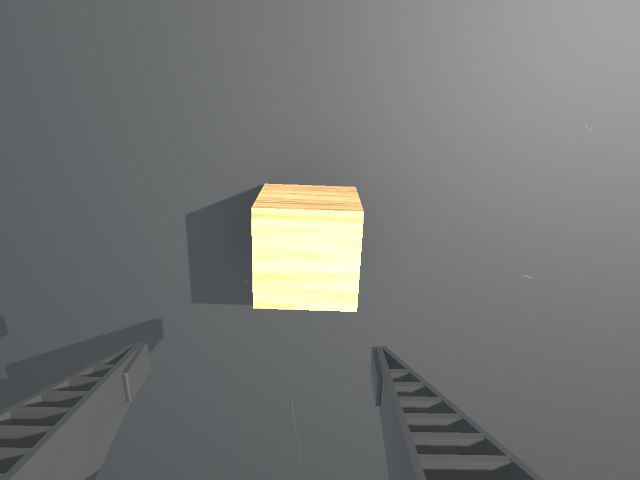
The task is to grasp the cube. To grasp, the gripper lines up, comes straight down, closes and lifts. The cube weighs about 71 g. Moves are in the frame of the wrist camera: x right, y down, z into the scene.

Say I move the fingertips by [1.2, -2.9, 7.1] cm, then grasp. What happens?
It's held firmly, and lifts cleanly.
